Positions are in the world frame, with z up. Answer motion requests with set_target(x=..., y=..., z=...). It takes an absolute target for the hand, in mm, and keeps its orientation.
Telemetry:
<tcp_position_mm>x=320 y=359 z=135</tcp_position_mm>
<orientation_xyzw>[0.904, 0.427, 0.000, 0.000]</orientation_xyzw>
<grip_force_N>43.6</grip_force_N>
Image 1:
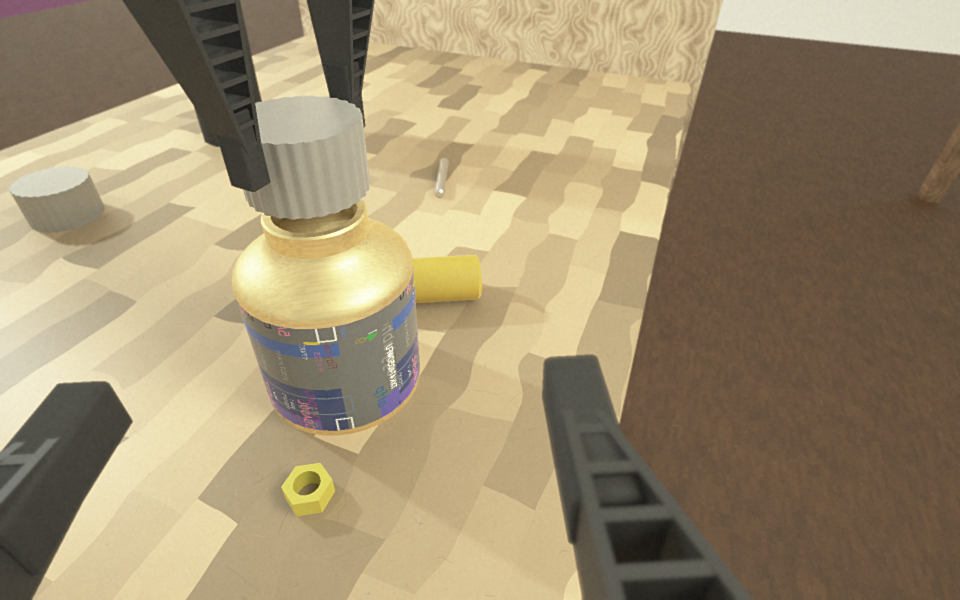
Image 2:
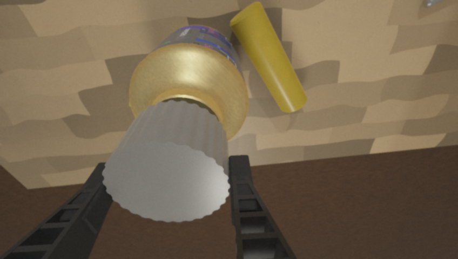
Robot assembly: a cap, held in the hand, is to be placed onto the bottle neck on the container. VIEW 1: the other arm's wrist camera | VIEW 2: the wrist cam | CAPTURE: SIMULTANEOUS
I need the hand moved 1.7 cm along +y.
set_target(x=320, y=376, z=135)
